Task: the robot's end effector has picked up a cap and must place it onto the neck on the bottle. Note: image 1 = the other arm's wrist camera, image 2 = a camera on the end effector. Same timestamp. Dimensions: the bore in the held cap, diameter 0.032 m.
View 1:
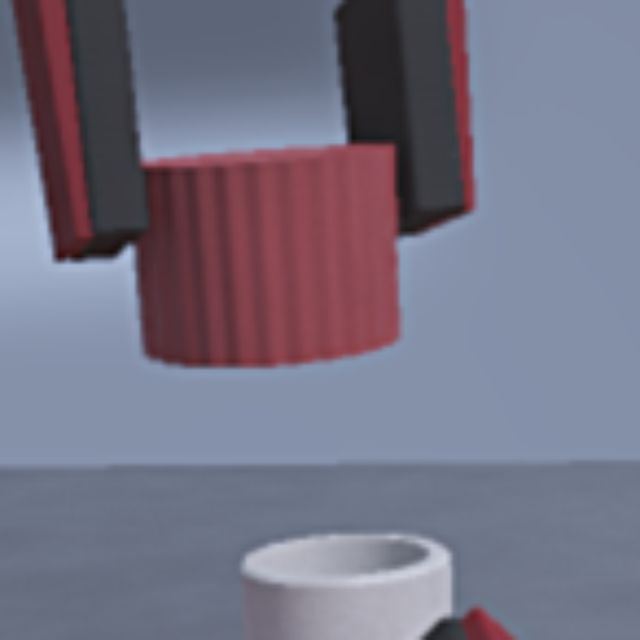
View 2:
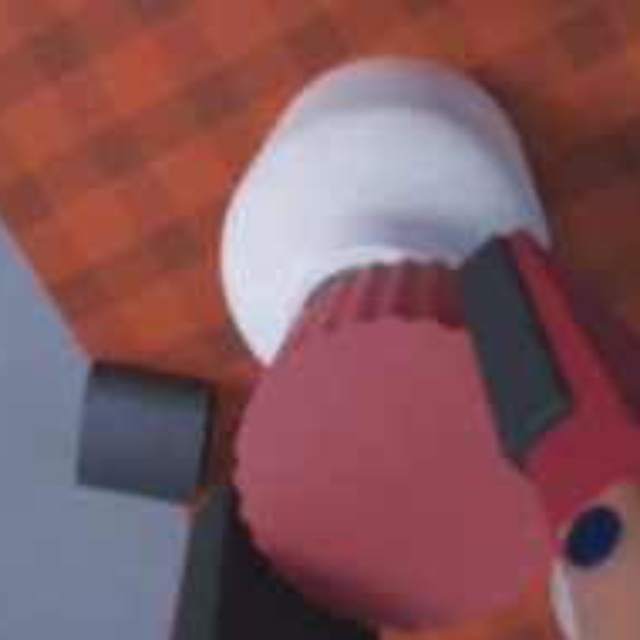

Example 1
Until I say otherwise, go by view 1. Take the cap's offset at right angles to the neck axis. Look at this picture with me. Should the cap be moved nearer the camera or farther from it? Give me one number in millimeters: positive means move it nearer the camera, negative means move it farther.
-2.0 mm
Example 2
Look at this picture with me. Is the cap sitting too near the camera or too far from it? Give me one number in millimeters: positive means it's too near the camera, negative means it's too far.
+2.0 mm
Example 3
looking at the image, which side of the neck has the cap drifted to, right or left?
left
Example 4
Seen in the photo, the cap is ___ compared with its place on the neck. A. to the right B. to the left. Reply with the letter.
B
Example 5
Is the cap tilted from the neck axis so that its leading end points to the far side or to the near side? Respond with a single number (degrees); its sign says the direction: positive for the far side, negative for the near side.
+5.3
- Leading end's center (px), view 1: (271, 343)
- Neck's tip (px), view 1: (344, 555)
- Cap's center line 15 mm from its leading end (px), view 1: (264, 233)
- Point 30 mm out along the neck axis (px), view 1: (332, 346)
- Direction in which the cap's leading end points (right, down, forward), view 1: [0.07, 0.95, 0.29]
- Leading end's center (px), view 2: (413, 393)
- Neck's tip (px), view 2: (374, 338)
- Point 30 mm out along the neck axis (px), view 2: (362, 428)
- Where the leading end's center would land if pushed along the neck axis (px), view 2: (416, 304)
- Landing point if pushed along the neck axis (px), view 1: (285, 562)
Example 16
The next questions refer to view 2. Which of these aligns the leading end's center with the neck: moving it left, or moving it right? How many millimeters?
Left, 6.1 mm
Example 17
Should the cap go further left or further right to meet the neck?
left
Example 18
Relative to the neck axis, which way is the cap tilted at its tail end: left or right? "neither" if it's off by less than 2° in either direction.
Left
